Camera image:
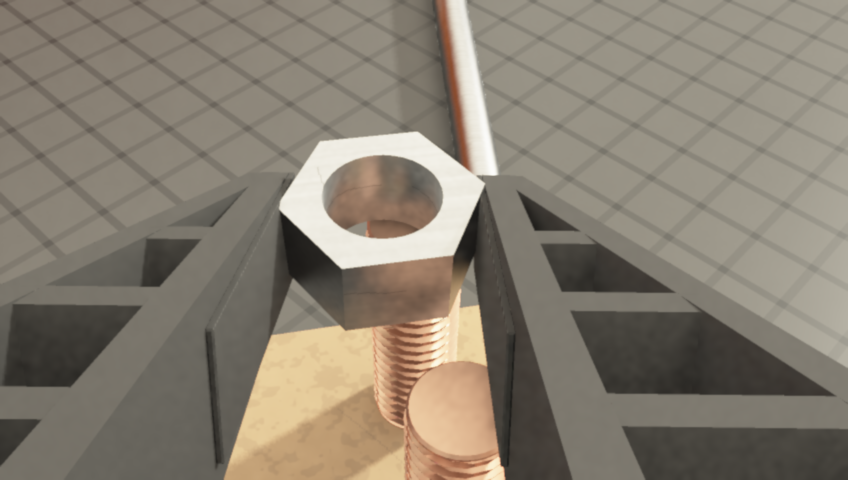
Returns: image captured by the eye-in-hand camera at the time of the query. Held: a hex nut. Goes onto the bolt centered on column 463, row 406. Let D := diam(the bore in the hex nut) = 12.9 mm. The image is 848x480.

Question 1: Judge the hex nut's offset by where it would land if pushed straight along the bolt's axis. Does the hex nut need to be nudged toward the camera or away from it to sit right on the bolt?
Toward it
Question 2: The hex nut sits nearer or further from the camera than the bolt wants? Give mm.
Further, 19 mm.
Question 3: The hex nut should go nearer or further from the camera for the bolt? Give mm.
Nearer, 19 mm.
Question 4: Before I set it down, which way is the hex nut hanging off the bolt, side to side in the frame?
Left
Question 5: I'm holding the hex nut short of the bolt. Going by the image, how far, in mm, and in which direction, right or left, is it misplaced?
9 mm, left
